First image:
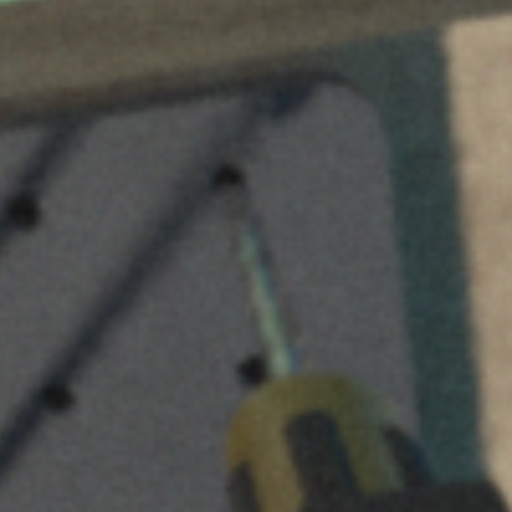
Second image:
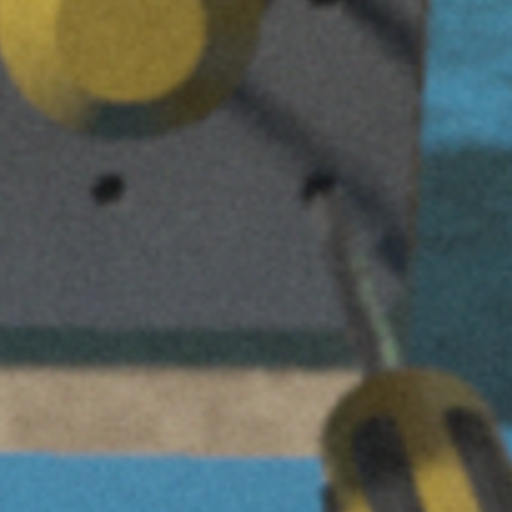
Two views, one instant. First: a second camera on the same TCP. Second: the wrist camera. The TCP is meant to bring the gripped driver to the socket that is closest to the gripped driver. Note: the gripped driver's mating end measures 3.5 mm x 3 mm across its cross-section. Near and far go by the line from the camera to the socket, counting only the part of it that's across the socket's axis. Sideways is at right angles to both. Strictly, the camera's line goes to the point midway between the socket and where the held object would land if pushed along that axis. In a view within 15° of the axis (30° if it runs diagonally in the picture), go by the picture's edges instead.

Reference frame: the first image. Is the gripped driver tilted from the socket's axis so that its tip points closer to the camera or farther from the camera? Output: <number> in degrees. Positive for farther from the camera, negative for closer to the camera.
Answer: 0
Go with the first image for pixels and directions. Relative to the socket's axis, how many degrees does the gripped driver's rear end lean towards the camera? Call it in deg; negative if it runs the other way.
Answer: 0
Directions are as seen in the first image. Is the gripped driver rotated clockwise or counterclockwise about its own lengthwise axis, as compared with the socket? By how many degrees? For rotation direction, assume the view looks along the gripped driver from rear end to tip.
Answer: Hard to tell from this view: somewhere between 10 degrees clockwise and 25 degrees counterclockwise. A closer look or another angle would help.
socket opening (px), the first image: (230, 182)
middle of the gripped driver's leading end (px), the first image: (233, 198)
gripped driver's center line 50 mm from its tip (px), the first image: (311, 438)
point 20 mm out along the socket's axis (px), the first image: (254, 256)
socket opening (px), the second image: (320, 192)
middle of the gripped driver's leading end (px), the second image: (326, 206)
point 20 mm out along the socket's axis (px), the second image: (346, 264)
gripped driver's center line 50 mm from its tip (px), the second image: (404, 434)
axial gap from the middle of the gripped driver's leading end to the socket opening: 0.46 cm
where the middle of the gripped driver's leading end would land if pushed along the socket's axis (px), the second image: (321, 190)
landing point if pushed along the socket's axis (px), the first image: (228, 182)
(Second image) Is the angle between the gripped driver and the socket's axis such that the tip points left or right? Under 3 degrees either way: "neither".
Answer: neither
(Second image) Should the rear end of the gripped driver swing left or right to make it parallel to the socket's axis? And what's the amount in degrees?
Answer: 0 degrees
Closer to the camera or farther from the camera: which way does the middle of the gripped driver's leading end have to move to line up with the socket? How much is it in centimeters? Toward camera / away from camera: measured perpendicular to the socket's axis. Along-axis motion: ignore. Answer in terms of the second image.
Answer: farther, 0.01 cm
